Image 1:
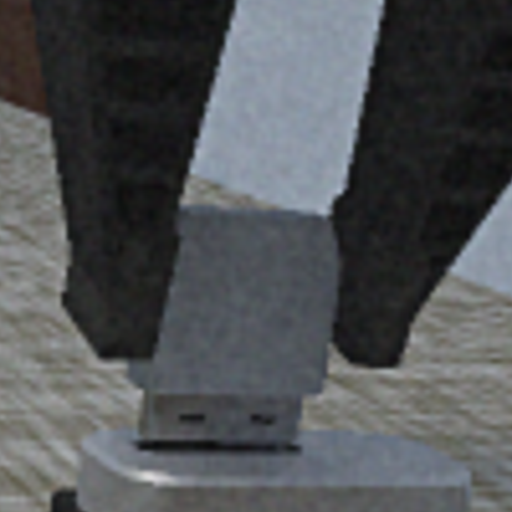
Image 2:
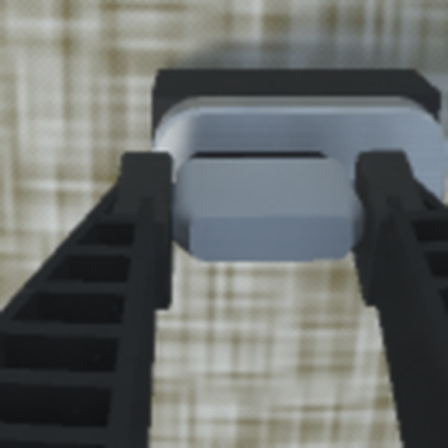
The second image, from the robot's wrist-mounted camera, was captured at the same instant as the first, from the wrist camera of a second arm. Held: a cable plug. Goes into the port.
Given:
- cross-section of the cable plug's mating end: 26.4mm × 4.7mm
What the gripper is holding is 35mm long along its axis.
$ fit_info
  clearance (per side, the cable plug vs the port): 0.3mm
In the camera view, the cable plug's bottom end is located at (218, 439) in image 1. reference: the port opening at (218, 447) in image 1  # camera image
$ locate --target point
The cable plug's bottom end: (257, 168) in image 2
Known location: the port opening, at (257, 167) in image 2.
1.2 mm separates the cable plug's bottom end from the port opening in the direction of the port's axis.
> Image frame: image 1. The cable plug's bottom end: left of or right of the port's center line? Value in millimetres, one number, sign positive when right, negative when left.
-0.2
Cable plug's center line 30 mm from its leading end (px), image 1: (243, 244)
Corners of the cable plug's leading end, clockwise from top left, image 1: (134, 434), (288, 436), (301, 444), (145, 442)
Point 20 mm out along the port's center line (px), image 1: (234, 318)
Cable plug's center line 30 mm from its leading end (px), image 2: (269, 227)
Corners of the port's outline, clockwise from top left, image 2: (189, 154), (325, 153), (324, 179), (190, 180)
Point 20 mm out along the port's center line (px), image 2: (264, 203)
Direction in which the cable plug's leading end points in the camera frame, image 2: [-0.01, -0.20, 0.98]
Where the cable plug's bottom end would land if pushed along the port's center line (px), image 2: (257, 166)
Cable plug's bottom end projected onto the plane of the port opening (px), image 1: (217, 447)
